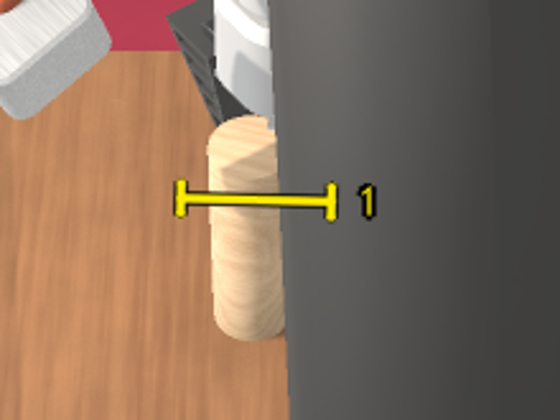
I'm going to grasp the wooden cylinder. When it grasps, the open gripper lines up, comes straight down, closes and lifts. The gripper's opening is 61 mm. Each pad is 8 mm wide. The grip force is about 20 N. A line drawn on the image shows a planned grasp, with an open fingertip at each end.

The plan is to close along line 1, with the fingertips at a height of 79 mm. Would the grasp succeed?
Yes
